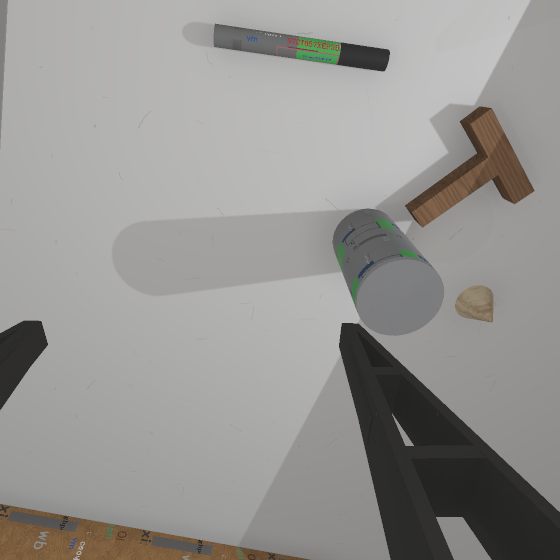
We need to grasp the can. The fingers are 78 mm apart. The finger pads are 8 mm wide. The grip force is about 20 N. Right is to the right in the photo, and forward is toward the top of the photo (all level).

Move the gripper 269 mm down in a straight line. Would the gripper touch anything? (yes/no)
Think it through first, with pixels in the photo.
Path of the gripper's tip: (194, 333) to (244, 154)
Height above the table: 291 mm to 23 mm
Nothing is in the way.
Answer: no
